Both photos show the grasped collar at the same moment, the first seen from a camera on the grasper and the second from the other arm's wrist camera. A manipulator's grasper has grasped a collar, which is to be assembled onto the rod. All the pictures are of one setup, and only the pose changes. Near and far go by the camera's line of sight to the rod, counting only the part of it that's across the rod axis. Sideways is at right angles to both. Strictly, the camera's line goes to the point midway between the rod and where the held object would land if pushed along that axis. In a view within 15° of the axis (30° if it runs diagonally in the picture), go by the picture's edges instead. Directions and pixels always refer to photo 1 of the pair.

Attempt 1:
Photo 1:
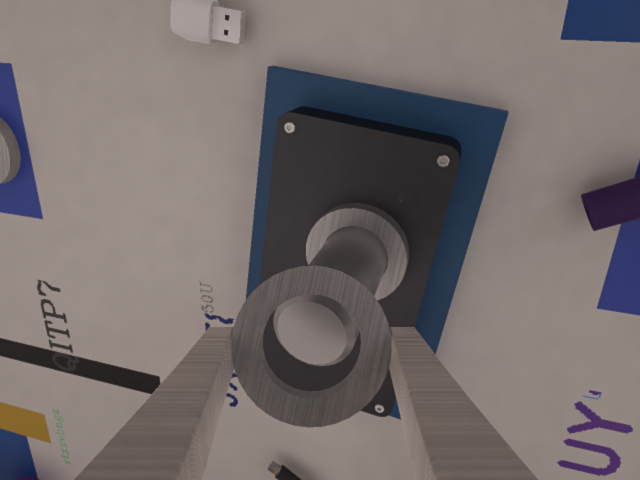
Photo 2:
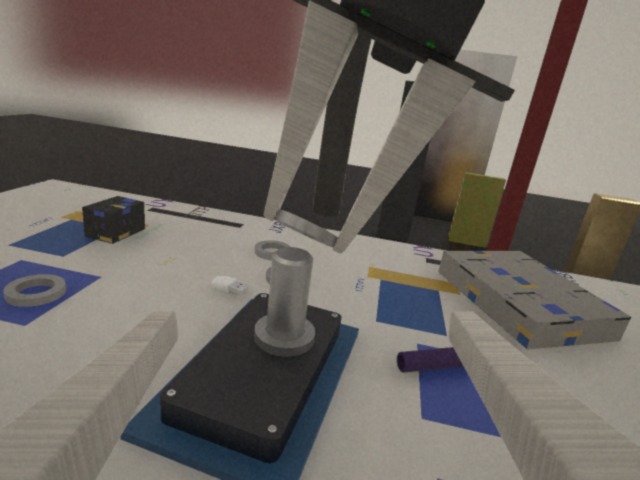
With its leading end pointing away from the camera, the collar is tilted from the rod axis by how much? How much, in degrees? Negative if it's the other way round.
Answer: 29.7
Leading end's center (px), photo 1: [311, 341]
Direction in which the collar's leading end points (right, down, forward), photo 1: [0.00, 0.04, 1.00]
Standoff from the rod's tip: 12 mm

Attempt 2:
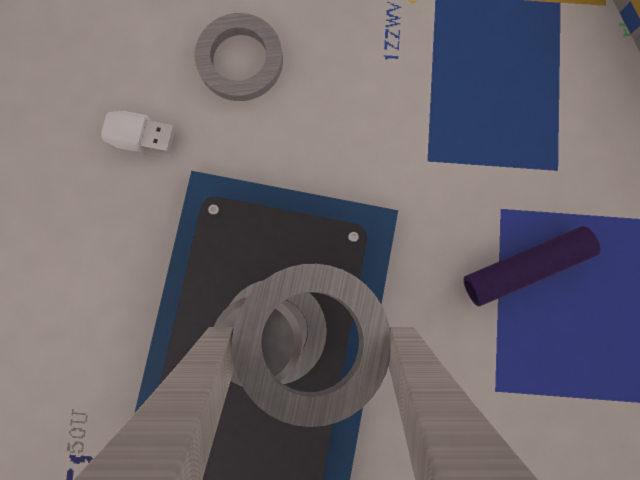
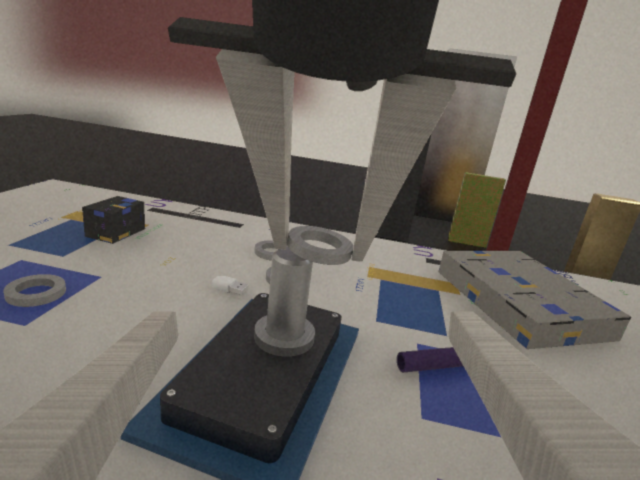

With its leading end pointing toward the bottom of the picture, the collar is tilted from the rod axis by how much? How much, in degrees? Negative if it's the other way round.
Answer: 0.0
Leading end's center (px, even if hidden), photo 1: [310, 341]
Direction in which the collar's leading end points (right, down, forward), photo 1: [-0.10, 0.13, 0.99]
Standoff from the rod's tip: 5 mm

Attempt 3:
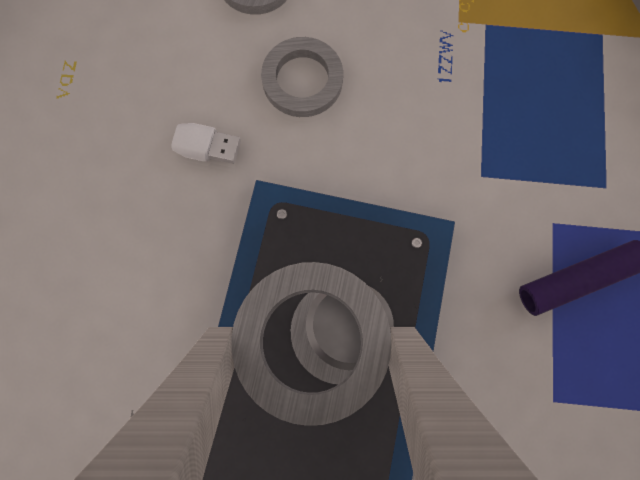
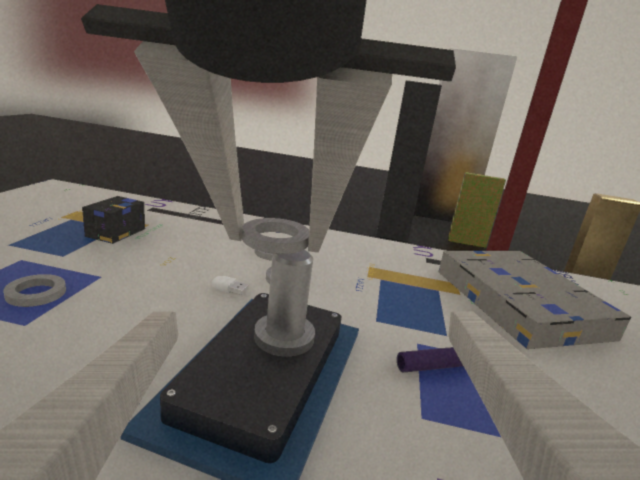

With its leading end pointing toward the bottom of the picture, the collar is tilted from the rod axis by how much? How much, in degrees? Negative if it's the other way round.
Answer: 0.0
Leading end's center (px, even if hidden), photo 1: [311, 341]
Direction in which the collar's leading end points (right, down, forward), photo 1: [0.00, 0.21, 0.98]
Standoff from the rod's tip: 9 mm

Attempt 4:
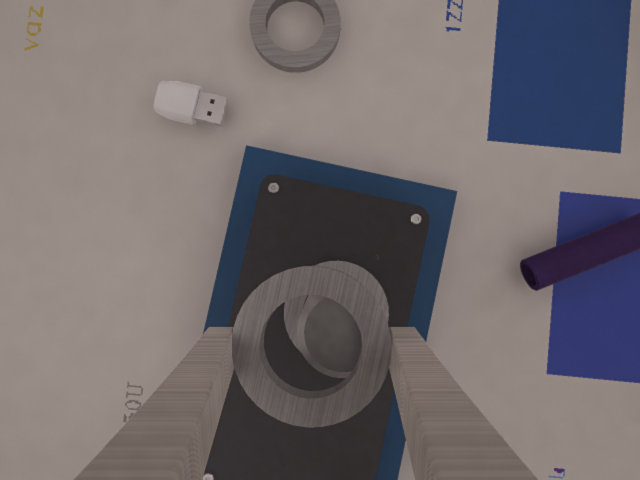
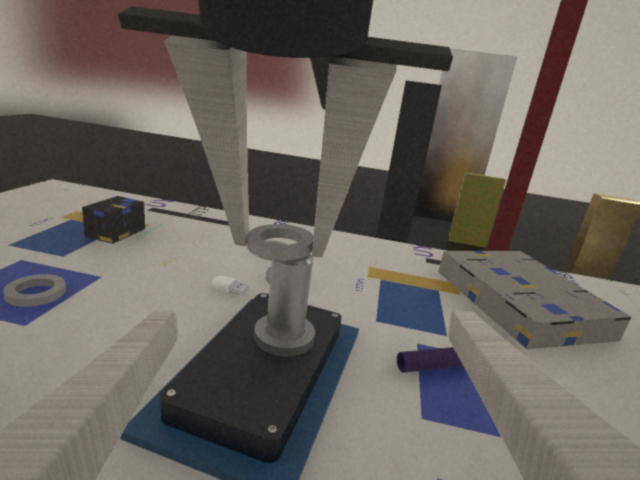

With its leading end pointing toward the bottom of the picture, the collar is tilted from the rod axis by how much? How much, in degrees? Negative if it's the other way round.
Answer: -1.4
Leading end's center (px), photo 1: [312, 341]
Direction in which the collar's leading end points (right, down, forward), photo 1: [0.05, 0.02, 1.00]
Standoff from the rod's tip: 4 mm
